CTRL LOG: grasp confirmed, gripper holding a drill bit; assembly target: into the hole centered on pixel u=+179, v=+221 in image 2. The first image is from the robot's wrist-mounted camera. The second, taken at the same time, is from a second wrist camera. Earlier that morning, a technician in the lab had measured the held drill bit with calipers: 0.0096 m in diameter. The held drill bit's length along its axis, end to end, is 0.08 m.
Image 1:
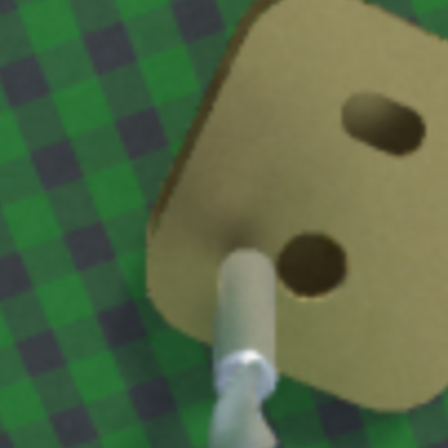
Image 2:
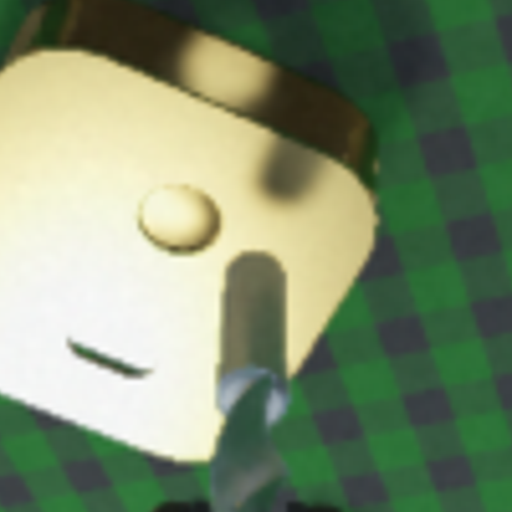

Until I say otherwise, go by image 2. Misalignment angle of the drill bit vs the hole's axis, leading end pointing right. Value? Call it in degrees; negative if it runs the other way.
-3
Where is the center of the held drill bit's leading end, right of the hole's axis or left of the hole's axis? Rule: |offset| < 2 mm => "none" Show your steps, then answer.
Leading end at (254, 275), hole at (179, 221)
Gap along the axis ≈ 9.8 mm
Pushed straight in, it lands at (260, 238)
Its miss has a component of 82.6 px right
Scale that way ≈ 6.46 px/mm
Offset = 82.6 / 6.46 = 12.8 mm
Answer: Right
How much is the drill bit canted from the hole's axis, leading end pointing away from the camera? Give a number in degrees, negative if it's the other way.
10
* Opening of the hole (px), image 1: (311, 267)
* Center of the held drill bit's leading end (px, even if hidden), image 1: (246, 272)
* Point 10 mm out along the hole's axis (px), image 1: (318, 285)
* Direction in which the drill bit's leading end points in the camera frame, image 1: [0.00, -0.53, 0.85]
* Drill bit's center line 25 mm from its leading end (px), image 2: (252, 359)
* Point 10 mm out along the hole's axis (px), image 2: (170, 258)
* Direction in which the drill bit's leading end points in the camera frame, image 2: [0.00, -0.53, 0.85]
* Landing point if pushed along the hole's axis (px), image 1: (243, 255)
